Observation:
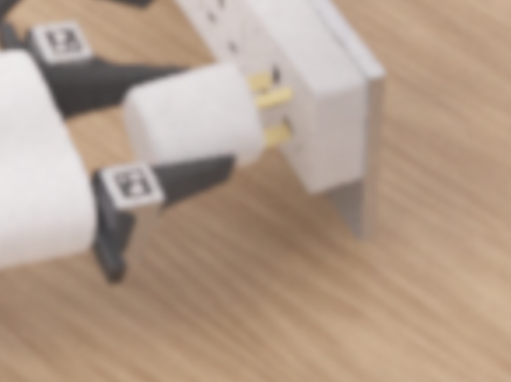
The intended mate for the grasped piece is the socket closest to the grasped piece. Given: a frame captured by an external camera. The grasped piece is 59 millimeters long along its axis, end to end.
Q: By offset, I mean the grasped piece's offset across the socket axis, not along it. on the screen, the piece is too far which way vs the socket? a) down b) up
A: a
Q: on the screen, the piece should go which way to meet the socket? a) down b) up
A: b
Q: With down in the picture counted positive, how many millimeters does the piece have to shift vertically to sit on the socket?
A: -4.1 mm
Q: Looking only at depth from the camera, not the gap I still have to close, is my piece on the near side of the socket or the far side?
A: It's on the near side.
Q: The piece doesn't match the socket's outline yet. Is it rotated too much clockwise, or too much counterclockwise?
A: It's rotated too much clockwise.
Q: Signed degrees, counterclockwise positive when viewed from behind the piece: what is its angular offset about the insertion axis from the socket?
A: -37
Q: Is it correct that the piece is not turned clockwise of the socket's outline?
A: No
